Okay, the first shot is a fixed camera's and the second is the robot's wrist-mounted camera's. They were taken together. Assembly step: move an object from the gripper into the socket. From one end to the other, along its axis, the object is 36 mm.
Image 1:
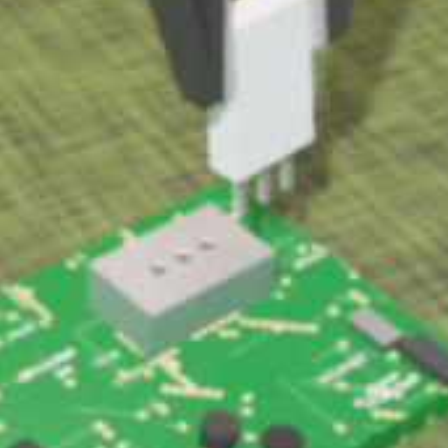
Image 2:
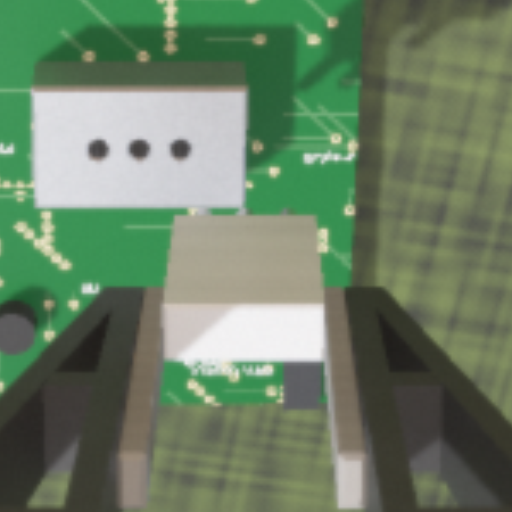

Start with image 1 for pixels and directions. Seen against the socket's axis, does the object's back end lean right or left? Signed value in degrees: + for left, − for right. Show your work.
Leading end at [264, 198]
30 mm back along its center line: [256, 39]
If it were straight, that would be at [281, 43]
The difference has a component of 24.4 px left
At about 6.64 px/mm, that's 24.4 / 6.64 = 3.7 mm
Its back end leans asin(3.7 / 30) = 7° that way, so its leading end points right
Final answer: 7

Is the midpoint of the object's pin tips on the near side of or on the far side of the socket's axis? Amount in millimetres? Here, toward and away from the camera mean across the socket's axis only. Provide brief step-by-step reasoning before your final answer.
Image 1: leading end at [264, 198], socket at [182, 256]
Image 2: leading end at [245, 215], socket at [139, 150]
Let g be the gap along the axis, d the offset away from image 1's camera, and s the offset to the right in image 1
s ≈ 12.3 mm
In image 1 it looks 10.3 mm out along the axis: 0.77 g + 0.64 d - 0.02 s = 10.3
In image 2 it looks 7.9 mm out along the axis: 0.4 g - 0.65 d + 0.65 s = 7.9
Solving: g = 9.0 mm, d = 5.7 mm
Final answer: 5.7 mm to the far side

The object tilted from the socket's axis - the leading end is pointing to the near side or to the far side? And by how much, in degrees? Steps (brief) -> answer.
If it were straight, the object would be seen about 52° from end-on
It's seen about 54° from end-on
Its back end leans 54 - 52 = 2° to the far side, so its leading end points to the near side
Final answer: 2 degrees to the near side
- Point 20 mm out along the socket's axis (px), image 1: [190, 159]
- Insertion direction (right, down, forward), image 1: [0.00, 0.75, 0.66]
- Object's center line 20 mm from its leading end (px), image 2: [244, 275]
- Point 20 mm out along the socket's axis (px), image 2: [139, 220]
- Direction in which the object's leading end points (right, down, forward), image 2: [0.00, -0.23, 0.97]
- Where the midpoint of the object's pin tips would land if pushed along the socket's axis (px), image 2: [241, 183]
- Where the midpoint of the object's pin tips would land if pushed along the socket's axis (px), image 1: [259, 241]
